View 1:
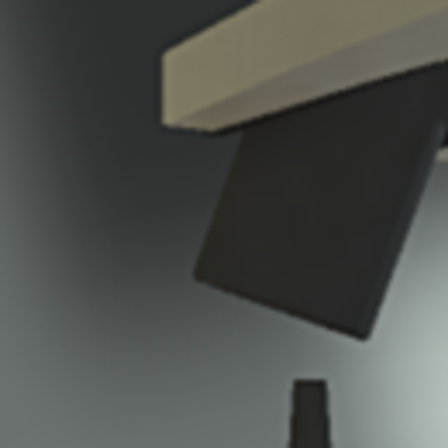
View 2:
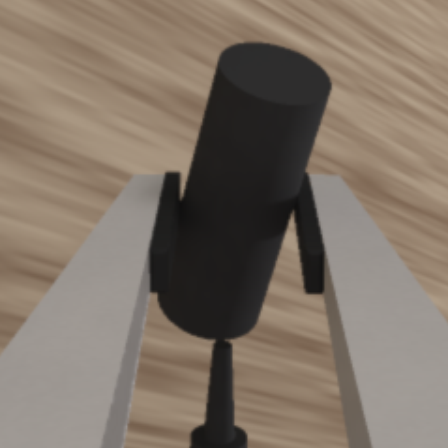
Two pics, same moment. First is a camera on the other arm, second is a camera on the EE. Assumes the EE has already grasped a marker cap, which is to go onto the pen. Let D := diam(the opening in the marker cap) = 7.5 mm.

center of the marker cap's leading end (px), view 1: [279, 311]
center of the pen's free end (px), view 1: [310, 380]
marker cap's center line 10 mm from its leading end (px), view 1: [336, 154]
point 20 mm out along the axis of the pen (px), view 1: [310, 55]
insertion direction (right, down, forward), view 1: [0.00, 1.00, -0.10]
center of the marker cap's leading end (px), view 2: [207, 304]
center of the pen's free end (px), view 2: [222, 344]
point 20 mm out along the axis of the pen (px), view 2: [229, 166]
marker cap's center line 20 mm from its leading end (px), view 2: [250, 156]
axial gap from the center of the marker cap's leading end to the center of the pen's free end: 4.2 mm
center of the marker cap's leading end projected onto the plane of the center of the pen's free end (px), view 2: [206, 340]
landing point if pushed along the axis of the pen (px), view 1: [279, 380]
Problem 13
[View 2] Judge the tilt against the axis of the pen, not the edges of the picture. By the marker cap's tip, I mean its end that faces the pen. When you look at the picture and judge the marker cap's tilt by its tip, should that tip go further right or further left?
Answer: The tip should go further right.
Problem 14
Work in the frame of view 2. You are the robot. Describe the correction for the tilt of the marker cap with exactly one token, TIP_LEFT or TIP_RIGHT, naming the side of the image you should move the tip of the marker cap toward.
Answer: TIP_RIGHT
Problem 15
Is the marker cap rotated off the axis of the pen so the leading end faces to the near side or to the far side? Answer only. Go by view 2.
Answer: far side
